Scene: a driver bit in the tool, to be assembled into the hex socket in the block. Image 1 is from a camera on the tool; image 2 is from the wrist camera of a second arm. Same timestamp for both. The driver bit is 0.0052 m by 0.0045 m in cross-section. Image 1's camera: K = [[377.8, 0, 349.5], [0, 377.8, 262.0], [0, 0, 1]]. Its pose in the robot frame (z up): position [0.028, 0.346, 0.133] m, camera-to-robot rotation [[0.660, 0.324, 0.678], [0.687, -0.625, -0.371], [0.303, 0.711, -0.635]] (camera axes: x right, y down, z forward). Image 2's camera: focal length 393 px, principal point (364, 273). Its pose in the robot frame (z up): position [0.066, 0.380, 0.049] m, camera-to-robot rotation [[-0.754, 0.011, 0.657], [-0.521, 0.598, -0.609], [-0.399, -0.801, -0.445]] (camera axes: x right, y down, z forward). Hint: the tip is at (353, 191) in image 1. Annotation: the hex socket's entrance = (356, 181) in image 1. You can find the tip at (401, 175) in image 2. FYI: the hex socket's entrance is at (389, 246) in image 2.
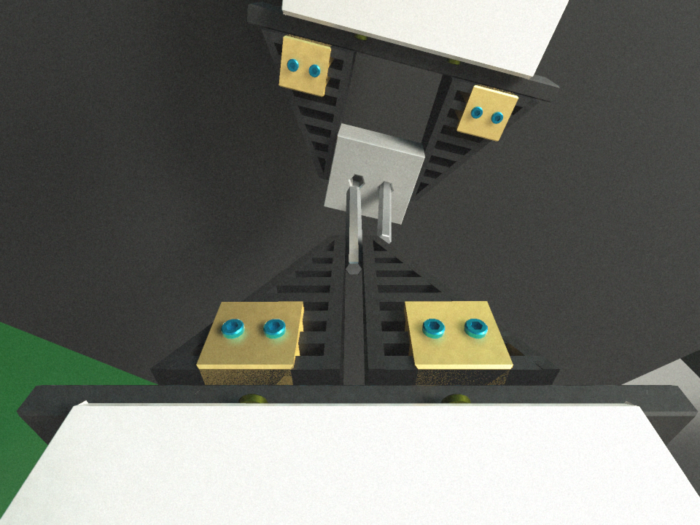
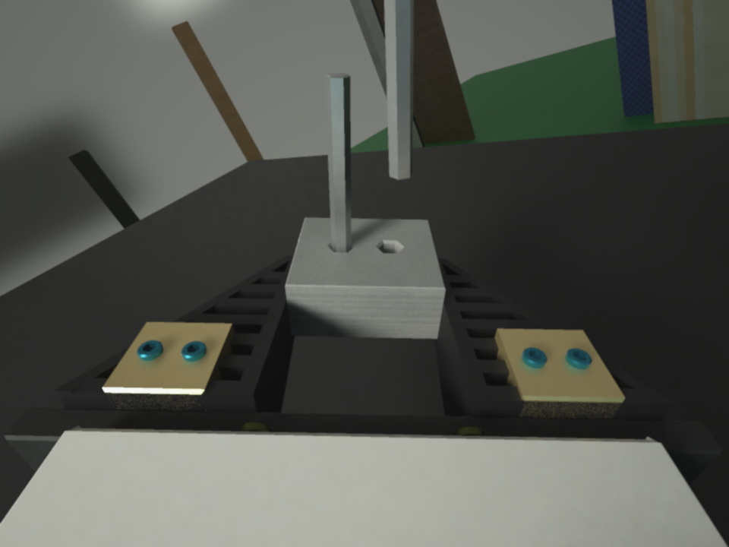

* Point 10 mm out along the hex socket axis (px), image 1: (355, 192)
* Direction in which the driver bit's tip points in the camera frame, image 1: [0.01, -0.61, 0.80]
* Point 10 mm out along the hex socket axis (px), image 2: (392, 212)
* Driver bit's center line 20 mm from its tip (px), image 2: (399, 74)
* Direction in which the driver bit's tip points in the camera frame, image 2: [0.07, 0.80, 0.59]
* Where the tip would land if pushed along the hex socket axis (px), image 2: (395, 259)
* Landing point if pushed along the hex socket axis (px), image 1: (357, 168)

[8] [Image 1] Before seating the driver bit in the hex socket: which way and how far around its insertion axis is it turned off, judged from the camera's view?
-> counterclockwise 13°

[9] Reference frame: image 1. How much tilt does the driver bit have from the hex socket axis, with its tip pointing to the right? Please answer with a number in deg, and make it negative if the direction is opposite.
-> -5

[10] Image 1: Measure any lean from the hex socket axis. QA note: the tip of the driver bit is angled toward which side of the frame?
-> Left

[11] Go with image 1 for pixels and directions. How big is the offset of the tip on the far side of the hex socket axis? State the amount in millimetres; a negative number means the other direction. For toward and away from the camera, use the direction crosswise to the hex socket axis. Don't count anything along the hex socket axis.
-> -6
